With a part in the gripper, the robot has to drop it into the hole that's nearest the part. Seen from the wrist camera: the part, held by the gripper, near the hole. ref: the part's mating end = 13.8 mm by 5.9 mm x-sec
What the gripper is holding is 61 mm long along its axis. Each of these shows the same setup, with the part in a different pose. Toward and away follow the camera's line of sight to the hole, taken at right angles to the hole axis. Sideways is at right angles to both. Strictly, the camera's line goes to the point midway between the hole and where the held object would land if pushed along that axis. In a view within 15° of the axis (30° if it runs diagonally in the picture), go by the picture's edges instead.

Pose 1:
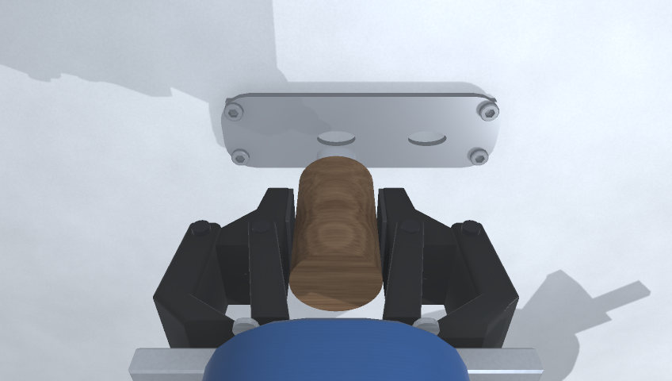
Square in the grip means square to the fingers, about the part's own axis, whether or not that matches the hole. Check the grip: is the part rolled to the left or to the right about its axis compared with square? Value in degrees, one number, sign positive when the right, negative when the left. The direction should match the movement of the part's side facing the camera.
0.0
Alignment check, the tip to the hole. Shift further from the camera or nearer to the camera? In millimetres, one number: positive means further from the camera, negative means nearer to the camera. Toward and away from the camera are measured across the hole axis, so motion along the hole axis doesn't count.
0
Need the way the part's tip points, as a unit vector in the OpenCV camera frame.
[0.00, -0.61, 0.79]

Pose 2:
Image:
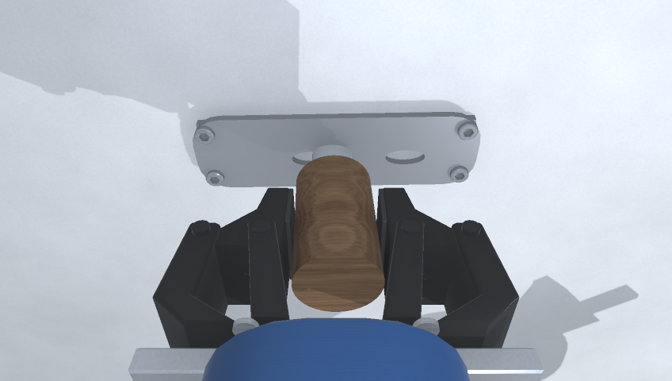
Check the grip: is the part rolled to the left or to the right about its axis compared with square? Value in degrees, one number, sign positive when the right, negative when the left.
0.0
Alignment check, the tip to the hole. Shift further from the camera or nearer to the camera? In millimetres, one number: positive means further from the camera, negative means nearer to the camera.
5
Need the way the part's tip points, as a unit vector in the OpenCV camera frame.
[-0.03, -0.63, 0.77]

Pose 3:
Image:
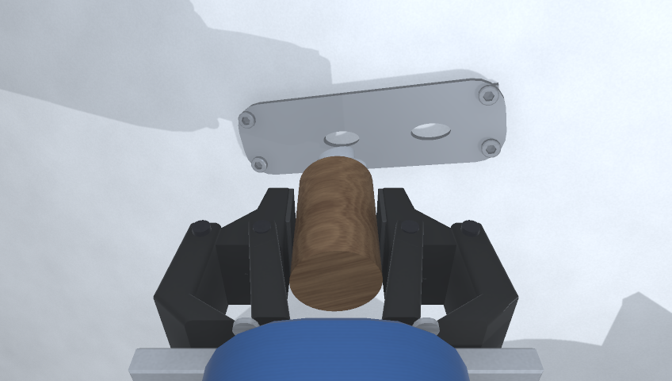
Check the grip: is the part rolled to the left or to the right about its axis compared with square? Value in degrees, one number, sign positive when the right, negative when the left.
-18.7
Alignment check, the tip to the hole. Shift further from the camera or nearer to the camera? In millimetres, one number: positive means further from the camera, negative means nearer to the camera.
1
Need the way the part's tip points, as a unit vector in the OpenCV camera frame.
[0.00, -0.61, 0.79]

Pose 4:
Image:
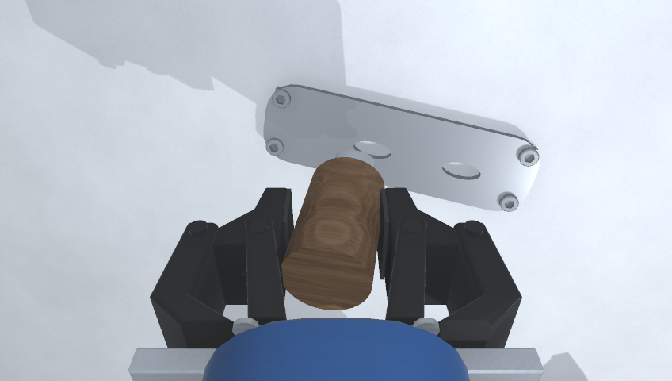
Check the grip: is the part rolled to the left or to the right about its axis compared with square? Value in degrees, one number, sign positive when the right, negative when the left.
3.7
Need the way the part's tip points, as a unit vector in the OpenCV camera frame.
[0.16, -0.58, 0.80]

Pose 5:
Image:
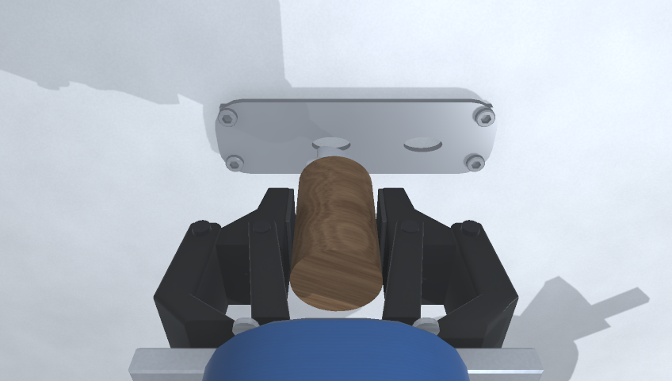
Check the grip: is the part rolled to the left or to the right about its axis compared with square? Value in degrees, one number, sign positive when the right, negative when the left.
23.5
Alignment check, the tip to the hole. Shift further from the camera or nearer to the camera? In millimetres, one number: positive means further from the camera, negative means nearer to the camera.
0
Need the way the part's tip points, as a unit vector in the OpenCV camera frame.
[-0.01, -0.60, 0.80]

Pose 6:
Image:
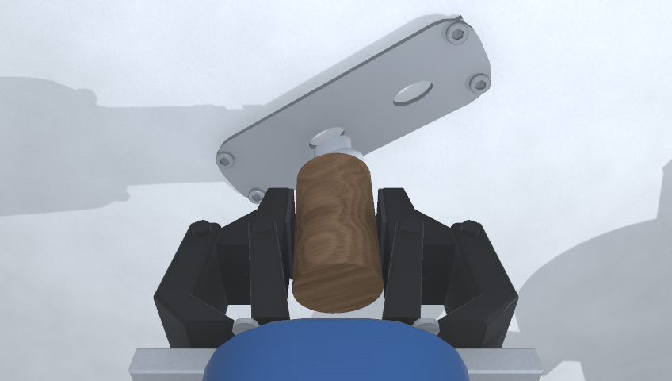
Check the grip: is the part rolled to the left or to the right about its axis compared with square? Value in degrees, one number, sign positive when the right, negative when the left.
-24.0
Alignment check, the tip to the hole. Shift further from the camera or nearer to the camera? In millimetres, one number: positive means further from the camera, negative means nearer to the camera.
0
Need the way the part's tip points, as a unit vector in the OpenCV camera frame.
[-0.03, -0.70, 0.71]

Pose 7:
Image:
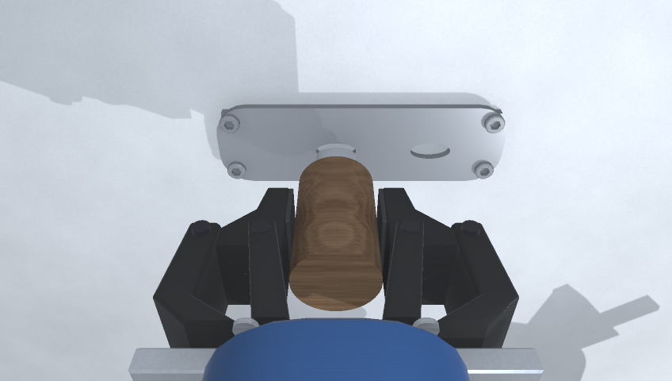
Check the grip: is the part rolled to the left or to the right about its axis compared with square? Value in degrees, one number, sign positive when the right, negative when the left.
0.0
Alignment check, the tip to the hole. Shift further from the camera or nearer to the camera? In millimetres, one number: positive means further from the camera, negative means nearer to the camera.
0
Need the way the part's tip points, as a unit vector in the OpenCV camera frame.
[0.00, -0.61, 0.79]

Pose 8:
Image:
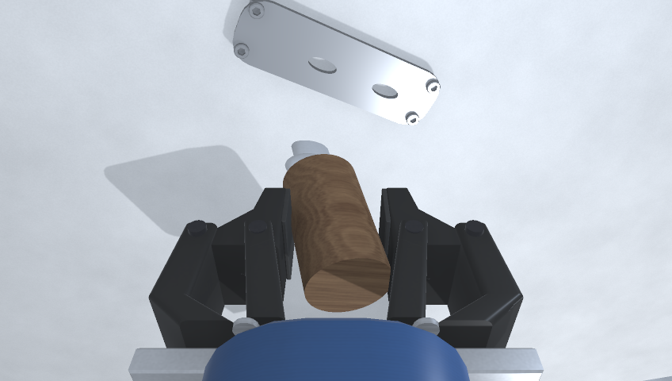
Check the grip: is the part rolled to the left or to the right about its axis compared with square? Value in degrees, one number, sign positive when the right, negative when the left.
20.9
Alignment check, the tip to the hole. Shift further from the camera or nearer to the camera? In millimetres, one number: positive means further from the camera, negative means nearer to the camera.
3
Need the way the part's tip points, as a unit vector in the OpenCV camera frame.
[-0.21, -0.67, 0.71]
